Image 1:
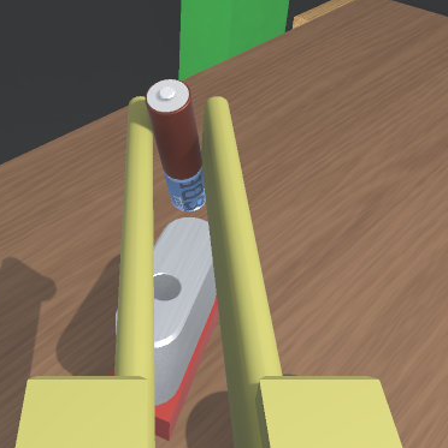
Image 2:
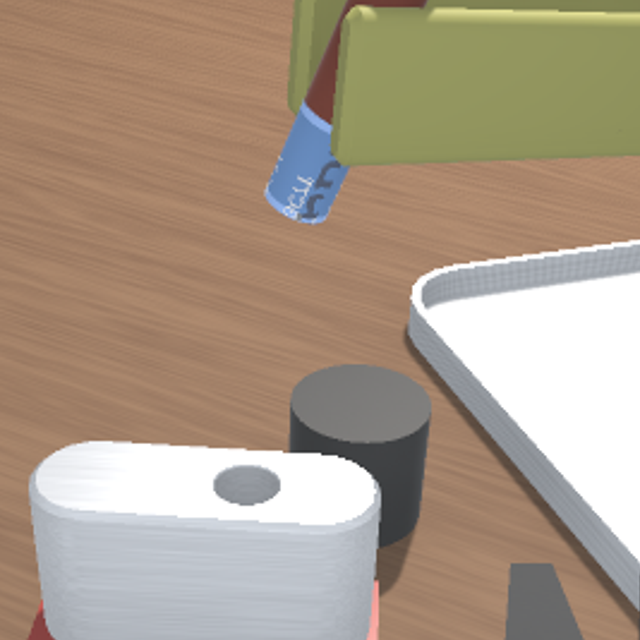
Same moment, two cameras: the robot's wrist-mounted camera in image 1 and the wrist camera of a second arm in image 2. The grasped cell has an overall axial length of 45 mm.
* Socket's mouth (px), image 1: (164, 286)
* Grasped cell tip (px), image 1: (189, 195)
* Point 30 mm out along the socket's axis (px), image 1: (165, 221)
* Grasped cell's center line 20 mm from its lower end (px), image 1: (180, 155)
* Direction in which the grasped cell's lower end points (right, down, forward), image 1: [0.16, 0.63, 0.76]
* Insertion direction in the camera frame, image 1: [0.00, 0.85, 0.53]
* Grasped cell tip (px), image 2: (294, 206)
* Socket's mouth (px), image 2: (246, 484)
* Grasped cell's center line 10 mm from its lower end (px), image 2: (318, 152)
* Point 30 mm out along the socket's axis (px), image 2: (247, 337)
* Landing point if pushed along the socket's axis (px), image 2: (287, 454)
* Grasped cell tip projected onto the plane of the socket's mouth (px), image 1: (183, 310)
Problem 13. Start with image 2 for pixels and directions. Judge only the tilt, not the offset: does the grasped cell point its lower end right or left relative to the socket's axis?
Left
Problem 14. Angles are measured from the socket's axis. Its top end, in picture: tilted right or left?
right
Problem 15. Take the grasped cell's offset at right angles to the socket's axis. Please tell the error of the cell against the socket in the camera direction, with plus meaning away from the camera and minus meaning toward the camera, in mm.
+9 mm
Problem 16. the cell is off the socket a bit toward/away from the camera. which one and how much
away, 9 mm
